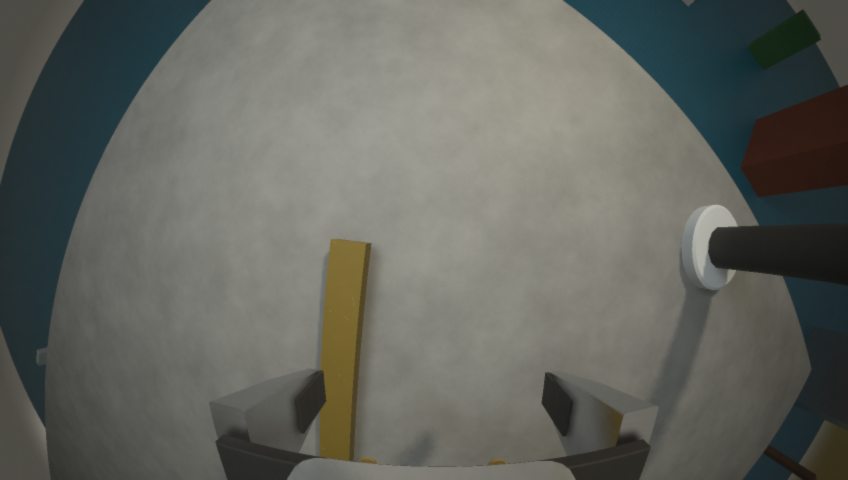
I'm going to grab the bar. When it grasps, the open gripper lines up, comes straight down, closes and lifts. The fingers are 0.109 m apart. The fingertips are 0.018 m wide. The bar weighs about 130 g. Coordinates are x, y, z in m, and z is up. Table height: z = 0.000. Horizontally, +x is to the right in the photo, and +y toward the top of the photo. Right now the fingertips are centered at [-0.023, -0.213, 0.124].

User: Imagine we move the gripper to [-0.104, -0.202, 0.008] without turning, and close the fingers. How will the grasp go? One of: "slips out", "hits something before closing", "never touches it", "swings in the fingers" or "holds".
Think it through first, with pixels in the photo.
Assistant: Open fingertips: [281, 309] and [402, 315]
Their height above the table: 0.008 m
Way in: clear.
The fingers overlap it by 0.014 m from their tips.
Width at the pads: 0.030 m
Once gripped, the pads press on it about 5° from head-on.
Weight: about 130 g
Center of mass: [339, 374], 0.055 m horizontally from the middle of where it's gripped
The pads can hold that.
Answer: holds

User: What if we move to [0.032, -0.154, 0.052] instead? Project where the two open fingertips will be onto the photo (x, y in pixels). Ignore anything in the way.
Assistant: [436, 261] and [587, 260]

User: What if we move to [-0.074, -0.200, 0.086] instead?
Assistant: [268, 333] and [440, 343]

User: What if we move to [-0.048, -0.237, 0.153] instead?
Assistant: [263, 446] and [501, 465]

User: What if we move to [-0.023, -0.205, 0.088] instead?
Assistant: [342, 348] and [526, 350]

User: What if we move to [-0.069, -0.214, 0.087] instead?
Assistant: [277, 355] and [448, 367]

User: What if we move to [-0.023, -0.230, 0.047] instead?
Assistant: [359, 363] and [509, 364]

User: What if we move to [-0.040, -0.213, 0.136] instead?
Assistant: [285, 391] and [516, 401]

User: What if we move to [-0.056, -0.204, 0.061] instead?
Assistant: [309, 331] and [467, 337]
